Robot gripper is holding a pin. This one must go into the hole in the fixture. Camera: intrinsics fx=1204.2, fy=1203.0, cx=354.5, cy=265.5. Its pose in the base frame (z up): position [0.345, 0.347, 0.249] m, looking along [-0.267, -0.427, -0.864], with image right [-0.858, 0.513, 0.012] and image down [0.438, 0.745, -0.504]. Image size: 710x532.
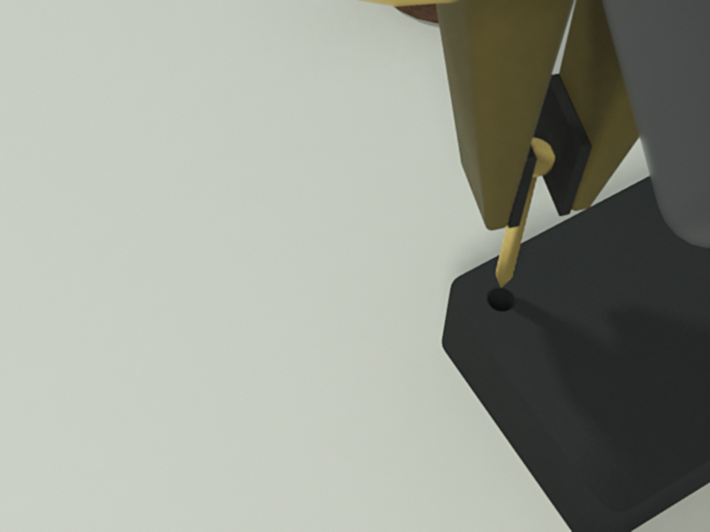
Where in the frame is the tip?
[501, 286]

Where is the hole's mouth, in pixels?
[501, 298]

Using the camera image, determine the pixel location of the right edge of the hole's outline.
[514, 301]

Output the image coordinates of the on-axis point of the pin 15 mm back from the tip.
[509, 249]

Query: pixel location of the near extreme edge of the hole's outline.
[498, 310]

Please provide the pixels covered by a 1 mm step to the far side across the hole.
4.1

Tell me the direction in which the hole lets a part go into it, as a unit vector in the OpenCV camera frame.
[-0.01, 0.50, 0.86]

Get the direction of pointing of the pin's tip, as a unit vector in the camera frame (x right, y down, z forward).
[-0.01, 0.50, 0.86]

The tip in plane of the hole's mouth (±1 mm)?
no

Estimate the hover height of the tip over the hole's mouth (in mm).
3

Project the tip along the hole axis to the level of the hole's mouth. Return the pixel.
[499, 294]

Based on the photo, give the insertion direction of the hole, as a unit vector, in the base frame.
[0.00, 0.00, -1.00]

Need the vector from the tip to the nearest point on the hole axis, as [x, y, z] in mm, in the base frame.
[0.2, 1.2, 0.0]

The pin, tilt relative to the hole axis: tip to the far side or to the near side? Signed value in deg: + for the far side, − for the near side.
0

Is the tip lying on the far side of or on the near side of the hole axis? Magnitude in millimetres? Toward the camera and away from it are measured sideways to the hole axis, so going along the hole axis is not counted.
1 mm to the far side

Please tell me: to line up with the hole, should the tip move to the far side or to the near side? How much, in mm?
1 mm to the near side

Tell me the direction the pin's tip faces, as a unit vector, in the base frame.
[0.00, 0.00, -1.00]

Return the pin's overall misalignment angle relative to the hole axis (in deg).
0
